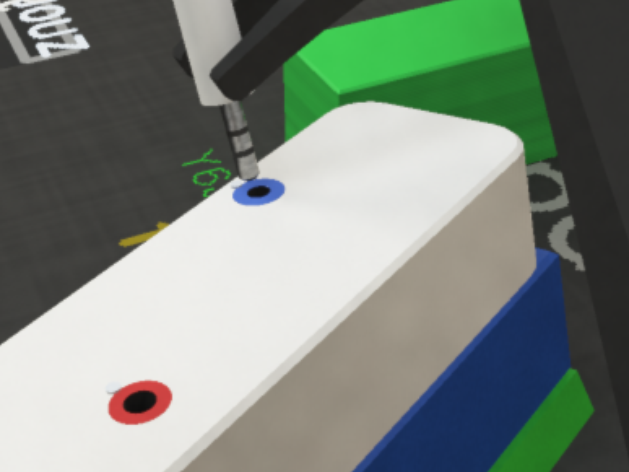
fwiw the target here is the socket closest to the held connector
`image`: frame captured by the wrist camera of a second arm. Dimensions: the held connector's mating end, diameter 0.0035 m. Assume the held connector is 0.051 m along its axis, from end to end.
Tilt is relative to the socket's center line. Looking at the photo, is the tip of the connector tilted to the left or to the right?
To the right.
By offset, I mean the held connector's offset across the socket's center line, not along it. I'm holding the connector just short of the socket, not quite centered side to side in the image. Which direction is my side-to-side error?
Leftward.
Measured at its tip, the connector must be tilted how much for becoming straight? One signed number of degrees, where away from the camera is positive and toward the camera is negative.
+8°
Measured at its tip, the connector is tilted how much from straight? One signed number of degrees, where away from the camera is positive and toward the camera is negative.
-8°
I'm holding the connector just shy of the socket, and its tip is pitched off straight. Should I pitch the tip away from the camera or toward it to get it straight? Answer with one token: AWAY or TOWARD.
AWAY
